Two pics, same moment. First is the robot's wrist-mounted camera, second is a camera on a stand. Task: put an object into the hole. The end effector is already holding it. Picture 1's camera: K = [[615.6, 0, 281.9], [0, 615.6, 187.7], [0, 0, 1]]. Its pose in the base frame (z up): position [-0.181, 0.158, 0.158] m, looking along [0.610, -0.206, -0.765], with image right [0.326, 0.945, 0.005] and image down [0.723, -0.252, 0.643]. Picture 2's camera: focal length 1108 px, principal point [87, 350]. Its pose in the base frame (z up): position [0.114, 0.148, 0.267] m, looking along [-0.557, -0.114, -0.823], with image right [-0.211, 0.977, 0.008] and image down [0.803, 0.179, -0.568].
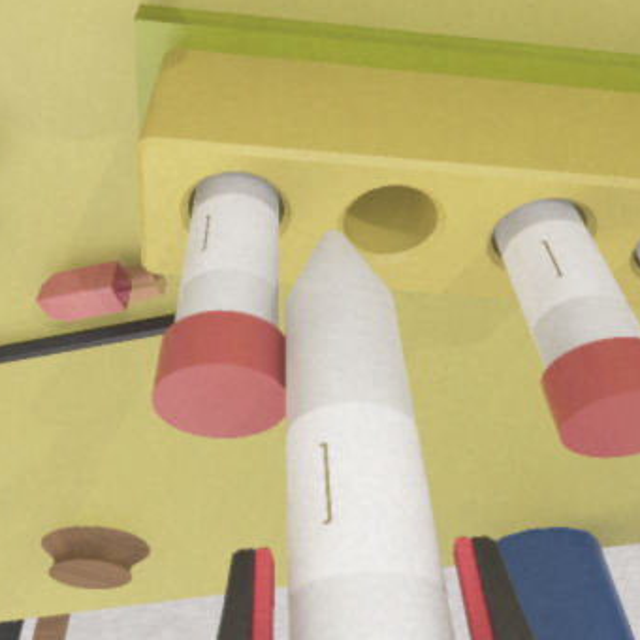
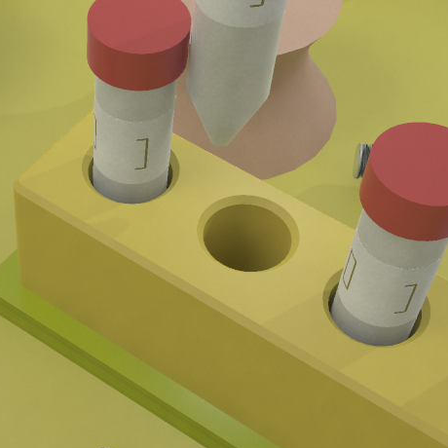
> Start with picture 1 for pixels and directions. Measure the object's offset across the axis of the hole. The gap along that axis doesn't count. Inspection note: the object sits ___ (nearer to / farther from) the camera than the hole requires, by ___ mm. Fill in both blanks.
Nearer to, 14 mm
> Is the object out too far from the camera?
No
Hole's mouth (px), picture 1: [391, 226]
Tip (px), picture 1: [332, 239]
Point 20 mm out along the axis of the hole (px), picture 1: [404, 291]
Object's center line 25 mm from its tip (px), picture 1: [342, 338]
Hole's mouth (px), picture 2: [248, 232]
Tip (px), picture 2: [220, 139]
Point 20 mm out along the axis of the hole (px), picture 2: [258, 178]
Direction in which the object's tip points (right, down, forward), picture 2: [-0.01, 0.57, 0.82]
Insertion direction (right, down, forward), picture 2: [-0.01, 0.57, 0.82]
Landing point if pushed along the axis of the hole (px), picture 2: [213, 182]
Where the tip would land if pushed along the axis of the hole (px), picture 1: [328, 191]
